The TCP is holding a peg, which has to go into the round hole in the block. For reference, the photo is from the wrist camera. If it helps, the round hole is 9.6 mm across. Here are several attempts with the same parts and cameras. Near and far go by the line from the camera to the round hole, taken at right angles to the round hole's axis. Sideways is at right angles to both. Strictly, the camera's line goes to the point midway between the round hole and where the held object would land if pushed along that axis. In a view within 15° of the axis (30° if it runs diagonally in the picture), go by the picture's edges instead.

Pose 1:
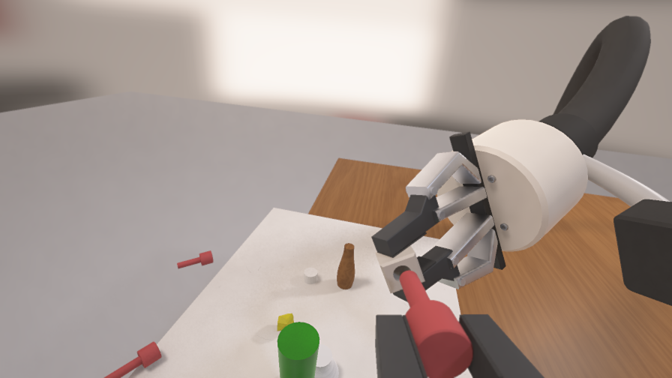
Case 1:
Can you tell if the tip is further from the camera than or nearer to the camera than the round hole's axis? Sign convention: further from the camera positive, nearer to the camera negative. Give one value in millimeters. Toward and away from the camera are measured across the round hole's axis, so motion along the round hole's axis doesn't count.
-3.5
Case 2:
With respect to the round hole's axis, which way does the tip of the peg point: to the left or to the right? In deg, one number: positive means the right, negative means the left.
+2
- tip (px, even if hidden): (408, 278)
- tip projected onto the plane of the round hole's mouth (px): (402, 266)
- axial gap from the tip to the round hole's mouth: 11.3 mm

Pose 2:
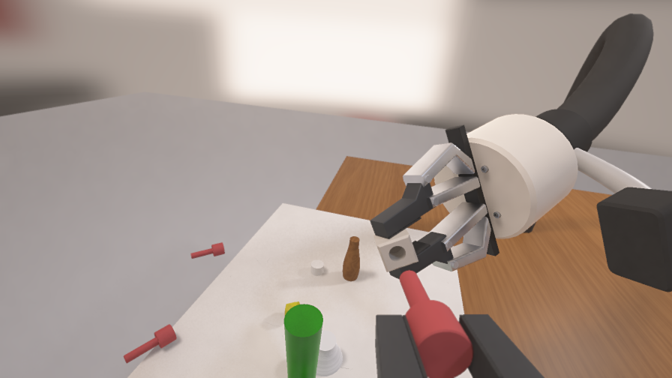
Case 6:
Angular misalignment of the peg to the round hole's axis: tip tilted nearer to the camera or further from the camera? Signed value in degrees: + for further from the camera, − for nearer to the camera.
0
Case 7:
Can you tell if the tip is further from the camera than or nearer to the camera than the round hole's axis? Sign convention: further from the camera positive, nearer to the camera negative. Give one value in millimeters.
0.0
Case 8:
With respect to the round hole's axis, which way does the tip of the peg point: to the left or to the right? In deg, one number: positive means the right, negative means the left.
0
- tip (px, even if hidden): (408, 278)
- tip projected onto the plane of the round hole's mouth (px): (397, 253)
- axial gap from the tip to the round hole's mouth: 26.6 mm

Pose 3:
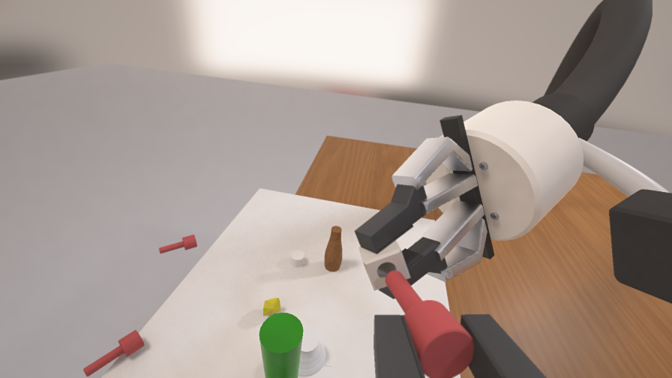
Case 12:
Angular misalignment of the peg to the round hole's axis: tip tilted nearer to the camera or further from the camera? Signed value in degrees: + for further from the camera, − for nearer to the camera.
+1
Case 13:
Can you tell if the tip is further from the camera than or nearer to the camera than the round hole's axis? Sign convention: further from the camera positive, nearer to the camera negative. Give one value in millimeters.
+2.6
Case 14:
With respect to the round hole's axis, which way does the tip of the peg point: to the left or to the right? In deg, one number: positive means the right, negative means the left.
-8
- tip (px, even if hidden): (393, 278)
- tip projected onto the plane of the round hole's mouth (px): (391, 273)
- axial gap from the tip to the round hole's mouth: 3.8 mm

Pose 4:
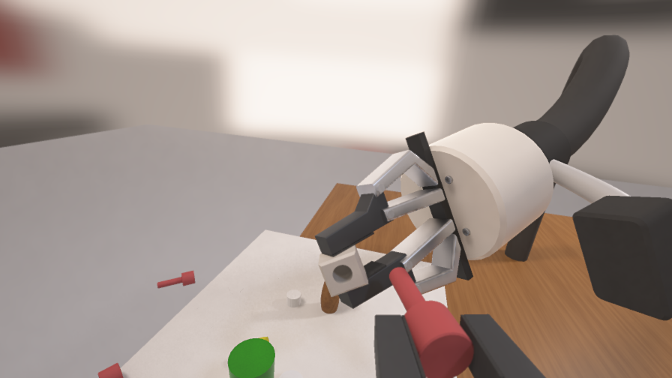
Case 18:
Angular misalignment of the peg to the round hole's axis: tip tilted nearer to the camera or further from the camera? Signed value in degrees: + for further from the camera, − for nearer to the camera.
-11
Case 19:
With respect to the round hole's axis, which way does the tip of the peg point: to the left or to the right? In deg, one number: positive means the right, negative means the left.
-5
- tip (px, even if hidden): (397, 274)
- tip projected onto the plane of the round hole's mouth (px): (397, 273)
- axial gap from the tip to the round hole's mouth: 1.2 mm

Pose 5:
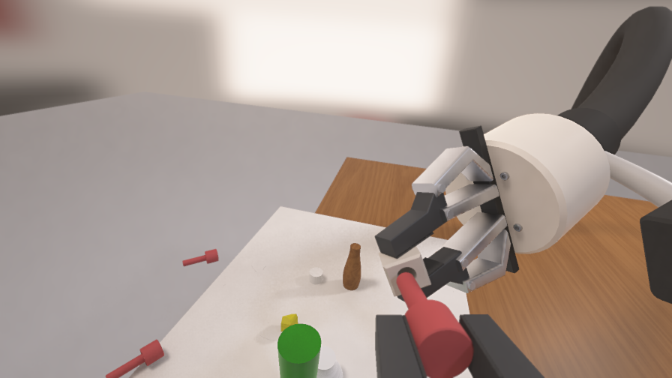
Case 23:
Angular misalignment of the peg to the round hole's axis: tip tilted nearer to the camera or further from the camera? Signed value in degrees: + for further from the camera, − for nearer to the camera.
+1
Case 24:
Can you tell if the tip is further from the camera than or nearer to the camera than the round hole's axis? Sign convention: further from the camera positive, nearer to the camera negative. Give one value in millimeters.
+0.4
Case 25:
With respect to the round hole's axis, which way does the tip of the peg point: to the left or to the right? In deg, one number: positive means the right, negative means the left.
-3
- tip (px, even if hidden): (405, 280)
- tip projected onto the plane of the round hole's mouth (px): (404, 277)
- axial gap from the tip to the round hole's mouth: 2.3 mm

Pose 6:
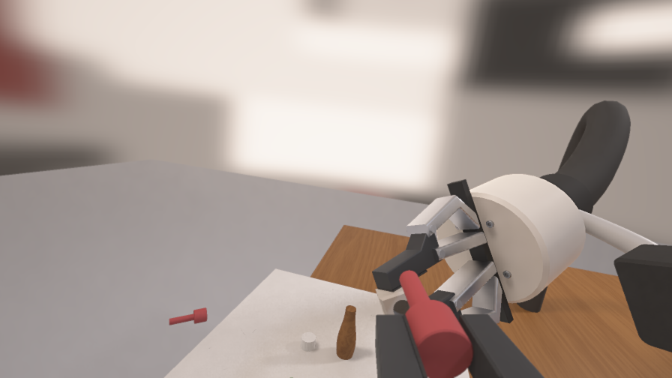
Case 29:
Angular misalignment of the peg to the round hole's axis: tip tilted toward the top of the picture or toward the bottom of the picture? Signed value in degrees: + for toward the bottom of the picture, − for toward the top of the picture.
-14
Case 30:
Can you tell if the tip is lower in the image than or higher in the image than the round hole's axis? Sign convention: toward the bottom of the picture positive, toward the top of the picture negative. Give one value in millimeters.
-18.1
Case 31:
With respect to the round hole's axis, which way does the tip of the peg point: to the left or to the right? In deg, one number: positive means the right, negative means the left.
0
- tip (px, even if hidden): (408, 278)
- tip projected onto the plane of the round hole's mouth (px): (404, 273)
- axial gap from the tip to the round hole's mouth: 8.6 mm
